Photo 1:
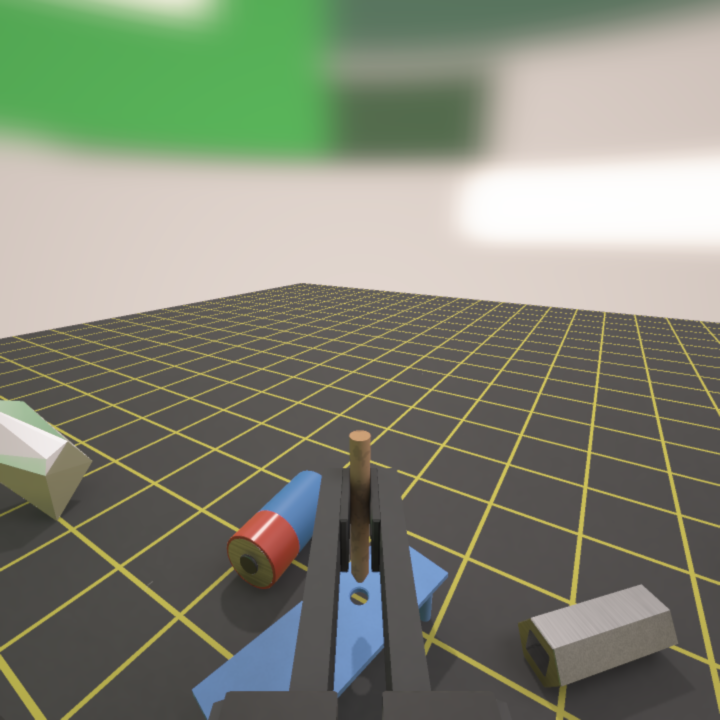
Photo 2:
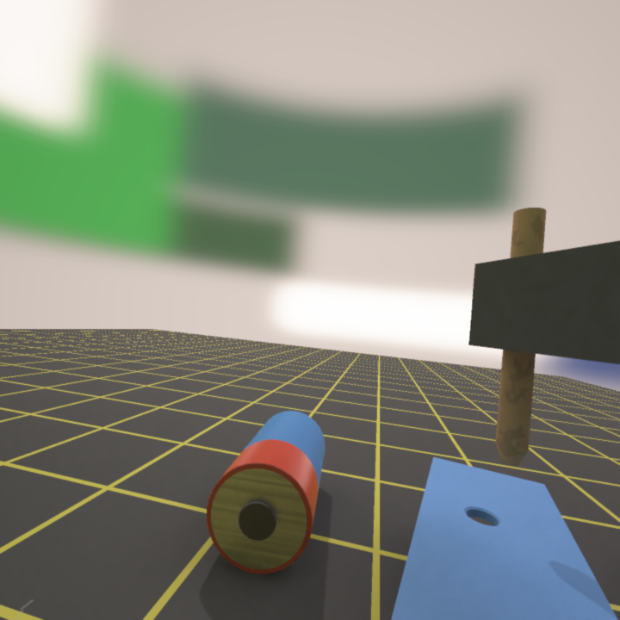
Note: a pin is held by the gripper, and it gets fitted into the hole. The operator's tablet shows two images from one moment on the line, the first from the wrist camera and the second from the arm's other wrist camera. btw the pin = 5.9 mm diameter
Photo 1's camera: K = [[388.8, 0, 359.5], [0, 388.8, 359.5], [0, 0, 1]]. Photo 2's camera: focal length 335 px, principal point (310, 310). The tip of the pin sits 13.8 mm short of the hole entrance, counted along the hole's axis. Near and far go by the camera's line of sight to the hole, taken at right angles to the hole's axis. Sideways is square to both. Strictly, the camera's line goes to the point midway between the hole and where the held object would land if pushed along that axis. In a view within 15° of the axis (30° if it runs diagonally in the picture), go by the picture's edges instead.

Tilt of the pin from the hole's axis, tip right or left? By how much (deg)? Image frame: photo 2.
0.0 degrees
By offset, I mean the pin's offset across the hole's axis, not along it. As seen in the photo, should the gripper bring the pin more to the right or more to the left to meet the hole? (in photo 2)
It should bring it more to the left.
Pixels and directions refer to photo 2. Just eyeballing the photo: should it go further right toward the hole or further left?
It should go further left.
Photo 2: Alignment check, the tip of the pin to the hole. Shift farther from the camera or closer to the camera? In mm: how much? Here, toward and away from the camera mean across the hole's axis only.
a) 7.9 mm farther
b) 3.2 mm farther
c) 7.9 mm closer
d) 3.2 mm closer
b
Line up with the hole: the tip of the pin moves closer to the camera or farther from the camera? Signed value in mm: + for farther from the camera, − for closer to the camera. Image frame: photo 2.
3.2
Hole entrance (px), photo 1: (359, 595)
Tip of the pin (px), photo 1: (360, 579)
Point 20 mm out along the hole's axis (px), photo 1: (359, 551)
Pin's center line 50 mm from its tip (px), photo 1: (360, 445)
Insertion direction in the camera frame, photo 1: [0.00, 0.94, 0.33]
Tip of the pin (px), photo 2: (510, 463)
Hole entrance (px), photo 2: (482, 515)
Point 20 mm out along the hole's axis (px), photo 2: (489, 425)
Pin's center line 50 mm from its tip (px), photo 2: (528, 227)
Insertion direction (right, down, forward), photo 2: [-0.10, 0.99, -0.04]
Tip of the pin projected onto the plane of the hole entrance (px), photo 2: (505, 530)
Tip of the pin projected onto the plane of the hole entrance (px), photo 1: (360, 610)
